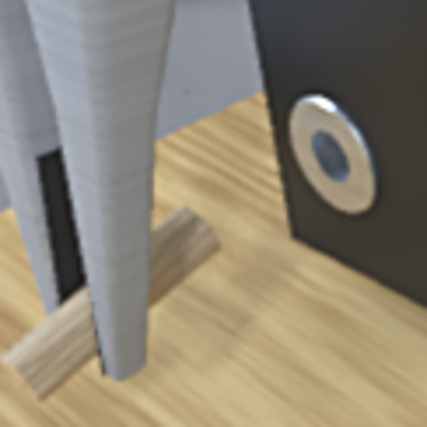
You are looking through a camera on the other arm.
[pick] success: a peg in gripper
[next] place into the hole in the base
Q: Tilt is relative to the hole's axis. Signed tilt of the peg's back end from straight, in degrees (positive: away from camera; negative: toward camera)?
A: +9°

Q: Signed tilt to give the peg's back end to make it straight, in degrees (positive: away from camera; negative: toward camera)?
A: -9°

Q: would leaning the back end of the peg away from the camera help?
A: no

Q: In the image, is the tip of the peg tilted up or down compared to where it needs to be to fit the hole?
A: up

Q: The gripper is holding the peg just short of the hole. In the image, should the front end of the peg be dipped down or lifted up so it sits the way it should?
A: down
